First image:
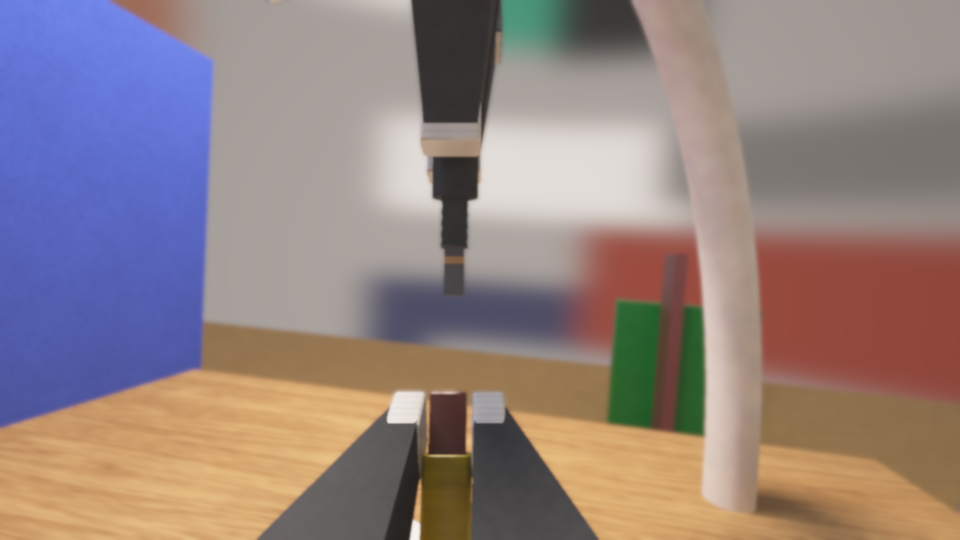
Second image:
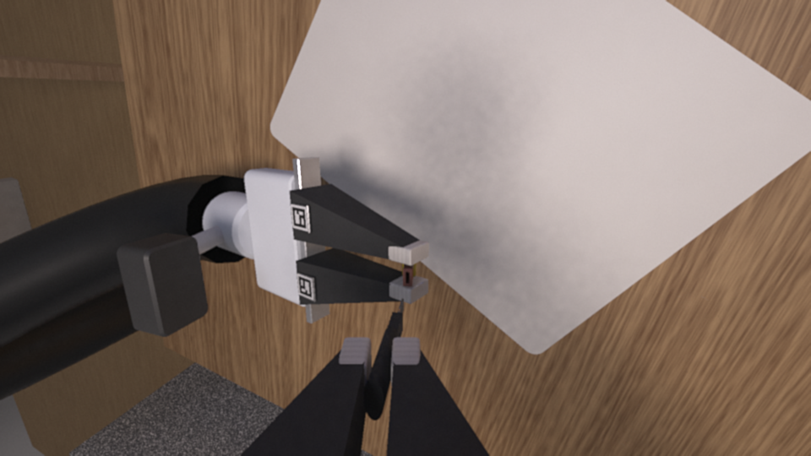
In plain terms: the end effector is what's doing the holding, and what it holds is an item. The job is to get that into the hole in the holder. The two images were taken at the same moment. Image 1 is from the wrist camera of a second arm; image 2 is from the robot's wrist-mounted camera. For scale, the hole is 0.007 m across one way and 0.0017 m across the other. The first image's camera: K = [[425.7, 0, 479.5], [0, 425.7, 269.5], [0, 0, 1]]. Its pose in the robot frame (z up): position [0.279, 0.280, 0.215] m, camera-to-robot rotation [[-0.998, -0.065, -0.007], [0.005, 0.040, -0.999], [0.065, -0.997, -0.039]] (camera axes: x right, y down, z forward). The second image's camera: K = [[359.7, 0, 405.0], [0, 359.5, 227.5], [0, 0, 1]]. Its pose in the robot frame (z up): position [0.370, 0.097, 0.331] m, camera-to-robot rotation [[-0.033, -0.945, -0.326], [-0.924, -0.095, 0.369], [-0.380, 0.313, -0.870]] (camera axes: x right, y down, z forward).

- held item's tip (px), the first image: [453, 295]
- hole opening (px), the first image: [448, 391]
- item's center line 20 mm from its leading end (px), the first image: [454, 231]
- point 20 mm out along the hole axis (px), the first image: [450, 320]
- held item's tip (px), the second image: [402, 304]
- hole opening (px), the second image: [407, 277]
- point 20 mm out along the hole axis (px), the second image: [405, 295]
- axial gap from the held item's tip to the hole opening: 27 mm
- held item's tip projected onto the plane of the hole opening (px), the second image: [406, 279]
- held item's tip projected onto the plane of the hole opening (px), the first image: [452, 391]

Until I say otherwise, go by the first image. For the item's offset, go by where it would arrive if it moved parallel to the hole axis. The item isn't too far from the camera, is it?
No, it isn't.

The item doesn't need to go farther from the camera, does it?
Yes, it does.

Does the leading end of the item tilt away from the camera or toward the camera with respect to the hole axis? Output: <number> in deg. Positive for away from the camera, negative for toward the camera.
4.3

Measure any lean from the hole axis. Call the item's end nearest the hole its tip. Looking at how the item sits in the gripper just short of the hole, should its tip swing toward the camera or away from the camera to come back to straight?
Its tip should swing 4.3° toward the camera.
